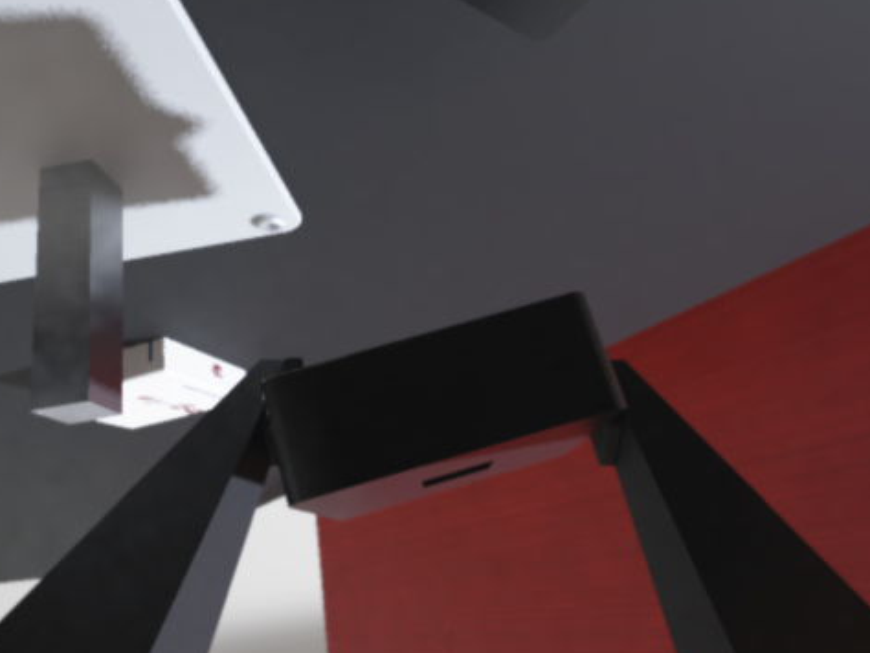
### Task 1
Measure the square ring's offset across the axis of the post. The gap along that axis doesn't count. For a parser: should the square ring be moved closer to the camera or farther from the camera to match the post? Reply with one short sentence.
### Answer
It should be moved farther from the camera.
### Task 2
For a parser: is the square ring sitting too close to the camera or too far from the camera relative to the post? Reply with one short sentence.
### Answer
It is too close to the camera.
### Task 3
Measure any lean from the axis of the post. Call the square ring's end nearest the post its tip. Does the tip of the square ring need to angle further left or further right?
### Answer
Further right
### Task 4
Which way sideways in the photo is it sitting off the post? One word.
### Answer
right
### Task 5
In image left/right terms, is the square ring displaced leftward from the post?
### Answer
No
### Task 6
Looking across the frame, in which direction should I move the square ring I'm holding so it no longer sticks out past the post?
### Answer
To the left.
